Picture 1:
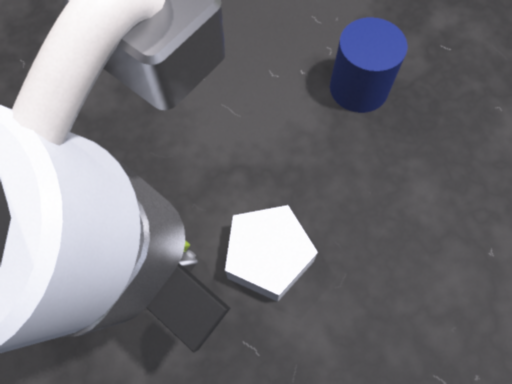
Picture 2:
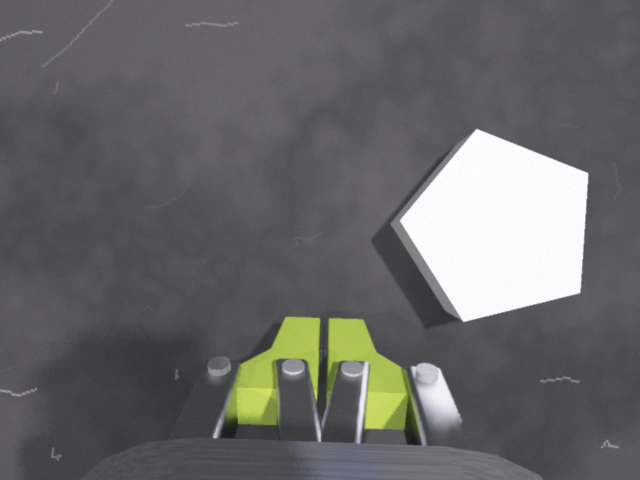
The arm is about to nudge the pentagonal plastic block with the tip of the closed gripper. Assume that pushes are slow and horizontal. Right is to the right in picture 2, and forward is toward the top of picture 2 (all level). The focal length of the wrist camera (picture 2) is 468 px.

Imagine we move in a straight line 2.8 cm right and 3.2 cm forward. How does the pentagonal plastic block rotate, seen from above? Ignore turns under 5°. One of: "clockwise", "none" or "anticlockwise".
clockwise
